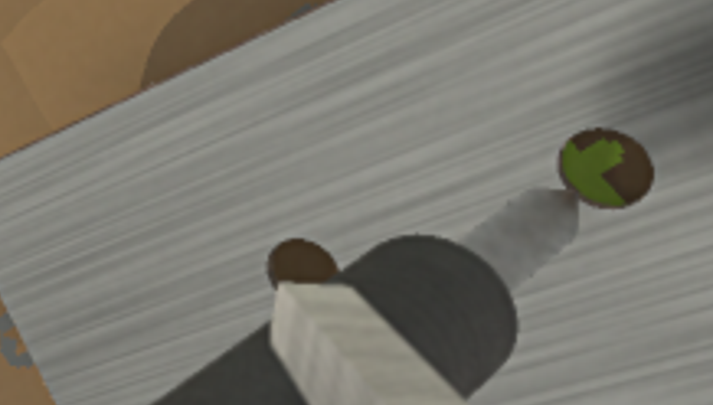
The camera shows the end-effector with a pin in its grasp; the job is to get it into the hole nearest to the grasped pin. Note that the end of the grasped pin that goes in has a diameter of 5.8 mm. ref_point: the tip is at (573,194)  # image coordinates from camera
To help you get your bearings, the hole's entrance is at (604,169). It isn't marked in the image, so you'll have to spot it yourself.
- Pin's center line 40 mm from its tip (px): (416,322)
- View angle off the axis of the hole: 22°
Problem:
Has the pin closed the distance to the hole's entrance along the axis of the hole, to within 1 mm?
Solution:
Yes
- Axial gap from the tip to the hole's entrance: 0.2 mm
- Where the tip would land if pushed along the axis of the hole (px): (573,193)
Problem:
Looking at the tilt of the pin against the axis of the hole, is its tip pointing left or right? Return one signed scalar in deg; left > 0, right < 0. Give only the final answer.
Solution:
-1
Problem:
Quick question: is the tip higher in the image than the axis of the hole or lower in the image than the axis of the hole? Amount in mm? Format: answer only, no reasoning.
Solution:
Lower, 3.2 mm
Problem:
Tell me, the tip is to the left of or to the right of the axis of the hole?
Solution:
Left
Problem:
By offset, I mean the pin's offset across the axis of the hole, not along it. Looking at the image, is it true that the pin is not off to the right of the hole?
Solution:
Yes
